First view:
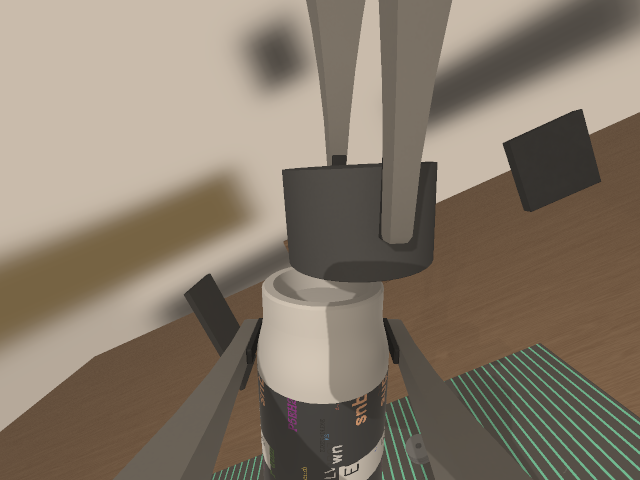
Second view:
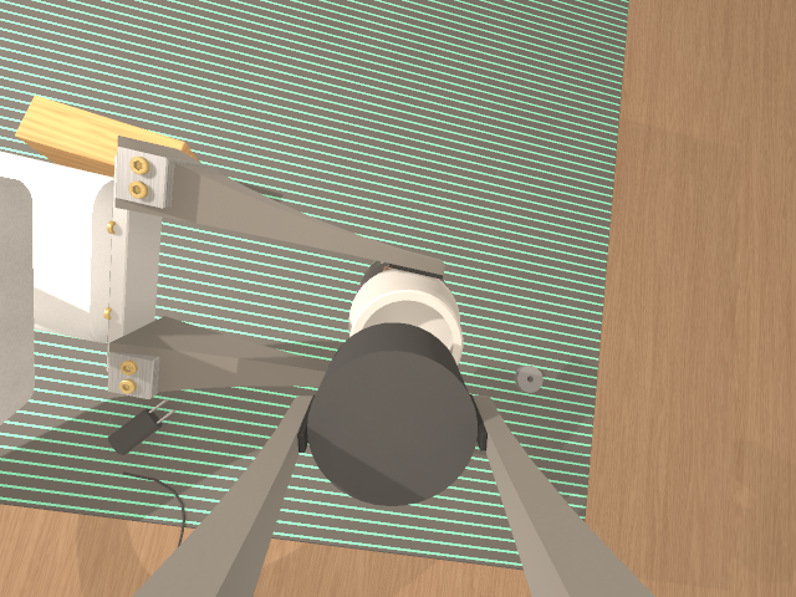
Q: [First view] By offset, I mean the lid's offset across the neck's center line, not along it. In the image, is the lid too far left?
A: No
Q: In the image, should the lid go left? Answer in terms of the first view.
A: Yes
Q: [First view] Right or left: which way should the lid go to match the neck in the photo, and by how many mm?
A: Left, 12.6 mm
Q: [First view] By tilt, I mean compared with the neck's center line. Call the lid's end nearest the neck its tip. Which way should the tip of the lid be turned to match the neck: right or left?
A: Left
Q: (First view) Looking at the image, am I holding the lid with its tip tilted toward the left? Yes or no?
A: No
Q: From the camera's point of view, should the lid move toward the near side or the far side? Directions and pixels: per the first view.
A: Toward the far side.
